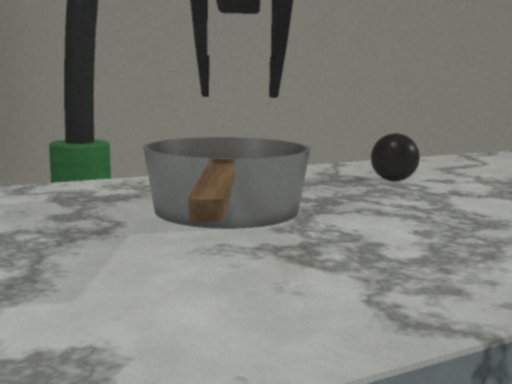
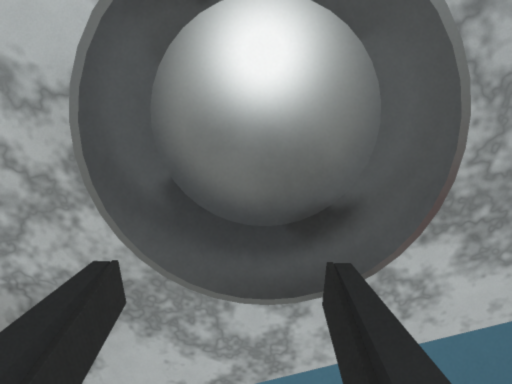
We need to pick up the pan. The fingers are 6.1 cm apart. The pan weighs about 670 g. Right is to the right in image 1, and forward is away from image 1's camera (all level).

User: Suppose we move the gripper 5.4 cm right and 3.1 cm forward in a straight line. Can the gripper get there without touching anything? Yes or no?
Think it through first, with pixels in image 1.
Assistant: Path of the gripper's tip: (239, 97) to (292, 96)
Height above the table: 10.7 cm to 10.7 cm
Nothing is in the way.
Answer: Yes
